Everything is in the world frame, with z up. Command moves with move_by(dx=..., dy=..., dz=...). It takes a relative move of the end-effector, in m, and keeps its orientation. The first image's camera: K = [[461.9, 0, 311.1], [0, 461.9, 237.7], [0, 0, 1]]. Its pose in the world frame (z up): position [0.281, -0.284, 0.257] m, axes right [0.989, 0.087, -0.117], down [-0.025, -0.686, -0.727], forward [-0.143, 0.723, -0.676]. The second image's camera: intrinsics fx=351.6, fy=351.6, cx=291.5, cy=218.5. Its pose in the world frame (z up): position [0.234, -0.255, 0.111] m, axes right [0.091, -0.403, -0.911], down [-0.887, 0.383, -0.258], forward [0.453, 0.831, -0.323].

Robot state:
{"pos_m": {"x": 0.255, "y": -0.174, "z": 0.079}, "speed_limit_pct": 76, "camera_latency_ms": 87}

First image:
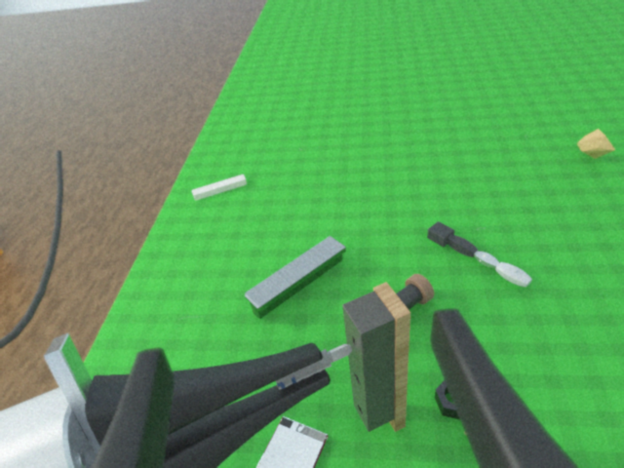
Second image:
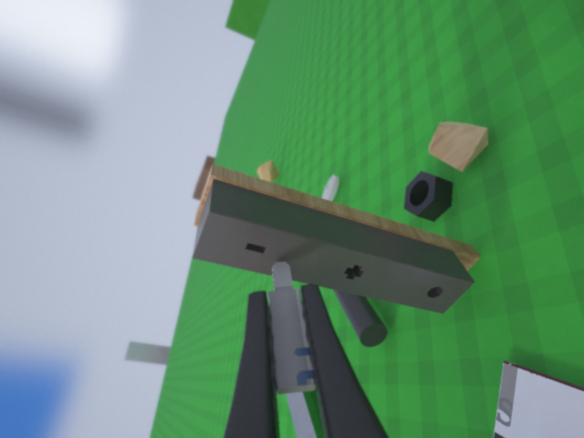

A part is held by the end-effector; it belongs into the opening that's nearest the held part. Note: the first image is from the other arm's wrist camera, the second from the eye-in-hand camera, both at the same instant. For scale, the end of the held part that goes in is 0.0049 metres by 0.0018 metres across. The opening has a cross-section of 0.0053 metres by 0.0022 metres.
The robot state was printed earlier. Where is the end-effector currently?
{"x": 0.255, "y": -0.174, "z": 0.079}
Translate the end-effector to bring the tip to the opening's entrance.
move_by(dx=0.002, dy=-0.002, dz=0.008)
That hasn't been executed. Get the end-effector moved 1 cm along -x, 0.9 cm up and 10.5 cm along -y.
move_by(dx=-0.010, dy=-0.105, dz=0.009)
